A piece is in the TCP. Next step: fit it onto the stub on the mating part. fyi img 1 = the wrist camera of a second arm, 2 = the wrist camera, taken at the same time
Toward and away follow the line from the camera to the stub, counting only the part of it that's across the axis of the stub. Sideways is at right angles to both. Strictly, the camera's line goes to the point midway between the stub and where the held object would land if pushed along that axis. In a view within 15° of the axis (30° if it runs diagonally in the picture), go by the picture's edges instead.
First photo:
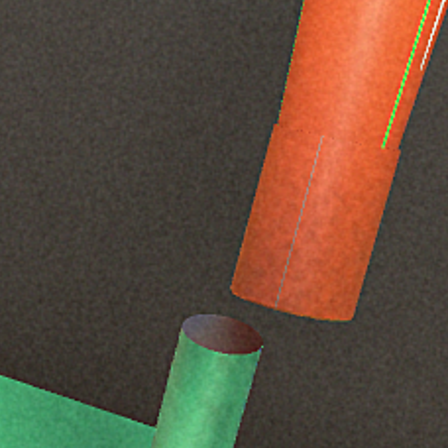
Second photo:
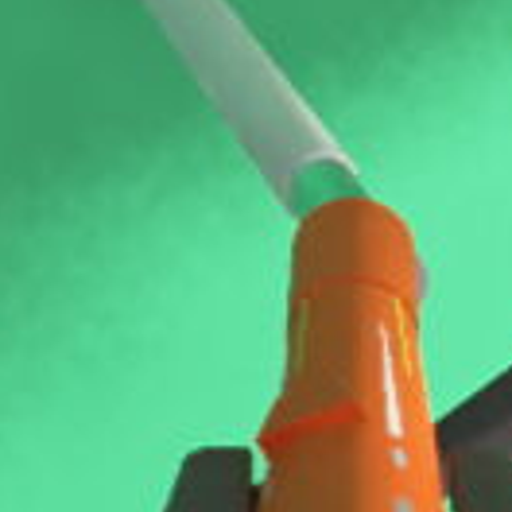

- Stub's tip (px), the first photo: (222, 334)
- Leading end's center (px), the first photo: (290, 305)
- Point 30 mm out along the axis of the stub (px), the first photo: (289, 89)
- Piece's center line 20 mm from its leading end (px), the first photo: (337, 136)
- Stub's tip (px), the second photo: (391, 286)
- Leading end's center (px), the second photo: (353, 253)
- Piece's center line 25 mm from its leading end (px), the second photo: (352, 361)
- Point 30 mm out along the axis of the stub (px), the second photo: (482, 410)
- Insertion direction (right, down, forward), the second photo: [-0.31, -0.51, 0.80]
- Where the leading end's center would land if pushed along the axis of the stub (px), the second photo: (345, 241)
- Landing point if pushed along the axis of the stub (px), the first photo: (283, 327)

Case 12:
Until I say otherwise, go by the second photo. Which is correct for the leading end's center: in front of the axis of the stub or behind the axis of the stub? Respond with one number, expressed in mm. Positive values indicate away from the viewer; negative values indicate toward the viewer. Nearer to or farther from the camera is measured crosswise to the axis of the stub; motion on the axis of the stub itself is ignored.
-8.4

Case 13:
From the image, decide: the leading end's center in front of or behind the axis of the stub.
In front

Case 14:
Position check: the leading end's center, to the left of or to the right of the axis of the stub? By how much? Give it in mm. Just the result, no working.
1.3 mm left

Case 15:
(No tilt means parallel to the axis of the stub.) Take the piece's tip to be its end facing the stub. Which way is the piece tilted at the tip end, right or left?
Right

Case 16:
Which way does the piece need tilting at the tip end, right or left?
Left
